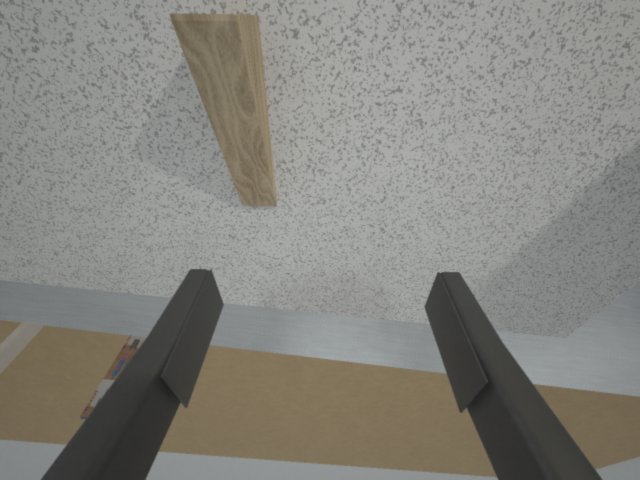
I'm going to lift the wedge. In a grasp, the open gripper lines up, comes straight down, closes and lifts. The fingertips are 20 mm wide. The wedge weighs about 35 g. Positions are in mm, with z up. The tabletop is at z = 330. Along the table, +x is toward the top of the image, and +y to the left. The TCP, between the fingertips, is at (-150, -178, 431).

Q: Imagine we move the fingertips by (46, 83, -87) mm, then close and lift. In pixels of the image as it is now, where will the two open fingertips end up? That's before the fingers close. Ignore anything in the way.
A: (90, 100) and (242, 101)

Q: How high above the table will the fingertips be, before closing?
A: 14 mm

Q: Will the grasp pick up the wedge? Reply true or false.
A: false

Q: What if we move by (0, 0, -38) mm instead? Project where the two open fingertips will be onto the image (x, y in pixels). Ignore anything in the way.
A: (242, 227) and (407, 229)

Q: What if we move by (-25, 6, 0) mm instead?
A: (217, 326) and (400, 329)
